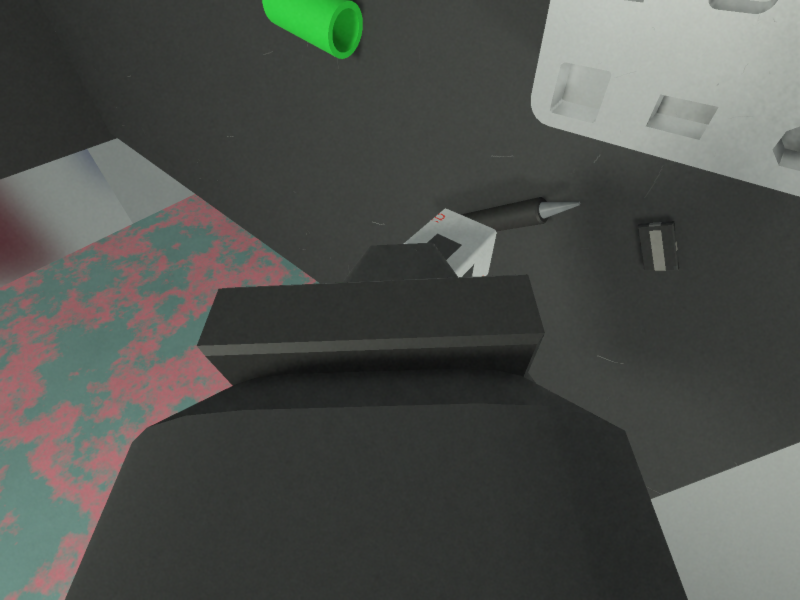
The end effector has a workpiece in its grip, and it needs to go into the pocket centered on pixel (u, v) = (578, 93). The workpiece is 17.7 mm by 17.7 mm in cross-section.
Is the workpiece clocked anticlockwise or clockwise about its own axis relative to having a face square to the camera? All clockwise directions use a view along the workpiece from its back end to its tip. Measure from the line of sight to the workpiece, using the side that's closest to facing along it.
Anticlockwise
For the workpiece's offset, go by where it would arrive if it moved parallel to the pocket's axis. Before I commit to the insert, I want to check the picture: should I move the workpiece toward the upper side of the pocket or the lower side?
Move it toward the upper side in the picture.
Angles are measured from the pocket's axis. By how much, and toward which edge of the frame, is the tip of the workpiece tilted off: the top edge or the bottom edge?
3° toward the bottom edge
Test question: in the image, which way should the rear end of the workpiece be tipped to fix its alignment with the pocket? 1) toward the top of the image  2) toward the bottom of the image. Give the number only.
2
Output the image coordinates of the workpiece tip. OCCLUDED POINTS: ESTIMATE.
(467, 241)
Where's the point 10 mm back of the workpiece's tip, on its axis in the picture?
(449, 259)
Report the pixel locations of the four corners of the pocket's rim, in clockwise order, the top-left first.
(561, 61), (612, 71), (594, 124), (549, 112)
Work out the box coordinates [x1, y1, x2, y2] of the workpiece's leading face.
[443, 209, 495, 271]
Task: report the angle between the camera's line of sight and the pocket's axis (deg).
27°
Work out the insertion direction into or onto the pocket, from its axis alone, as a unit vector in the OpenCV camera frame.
[0.62, -0.64, 0.45]
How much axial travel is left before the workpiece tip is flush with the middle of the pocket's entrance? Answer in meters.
0.0797 m
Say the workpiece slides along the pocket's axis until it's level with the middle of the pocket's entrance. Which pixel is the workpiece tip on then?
(575, 127)
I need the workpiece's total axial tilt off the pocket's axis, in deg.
3°
